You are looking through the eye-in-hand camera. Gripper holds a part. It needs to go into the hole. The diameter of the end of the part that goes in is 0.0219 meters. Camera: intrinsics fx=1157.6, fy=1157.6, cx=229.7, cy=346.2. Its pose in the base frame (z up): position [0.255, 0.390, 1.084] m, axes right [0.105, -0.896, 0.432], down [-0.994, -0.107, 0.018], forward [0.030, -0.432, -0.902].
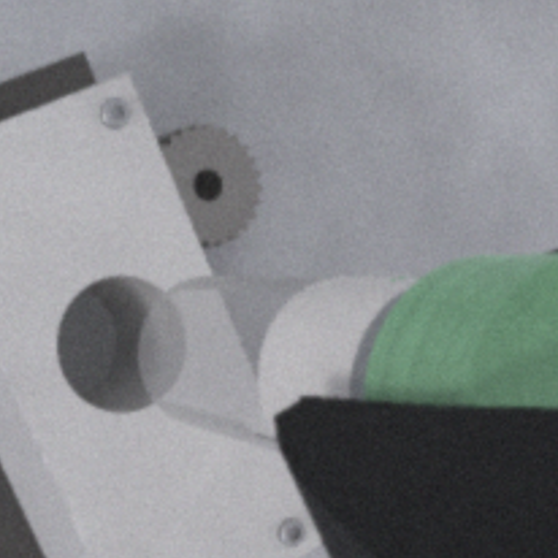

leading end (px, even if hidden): [206, 351]
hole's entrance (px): [123, 344]
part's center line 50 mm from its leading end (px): [396, 381]
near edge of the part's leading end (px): [143, 348]
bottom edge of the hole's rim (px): [119, 413]
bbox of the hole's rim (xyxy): [56, 275, 186, 412]
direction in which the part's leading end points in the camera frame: [-0.42, -0.06, 0.91]
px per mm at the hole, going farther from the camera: 5.6
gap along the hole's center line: 2.97 cm
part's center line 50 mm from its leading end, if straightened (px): [402, 361]
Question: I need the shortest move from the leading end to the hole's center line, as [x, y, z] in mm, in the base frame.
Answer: [0.3, 1.9, 0.0]
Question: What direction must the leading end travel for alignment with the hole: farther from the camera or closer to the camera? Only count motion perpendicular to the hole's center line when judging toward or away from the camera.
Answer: closer
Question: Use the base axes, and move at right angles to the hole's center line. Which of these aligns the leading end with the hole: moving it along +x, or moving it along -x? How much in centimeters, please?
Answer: +x, 0.03 cm
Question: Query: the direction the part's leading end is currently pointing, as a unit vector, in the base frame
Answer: [0.04, -0.01, -1.00]
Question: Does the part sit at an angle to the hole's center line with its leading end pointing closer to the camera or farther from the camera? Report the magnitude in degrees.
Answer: farther, 1°
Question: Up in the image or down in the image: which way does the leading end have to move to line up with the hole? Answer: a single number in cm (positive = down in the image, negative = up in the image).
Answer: -0.04
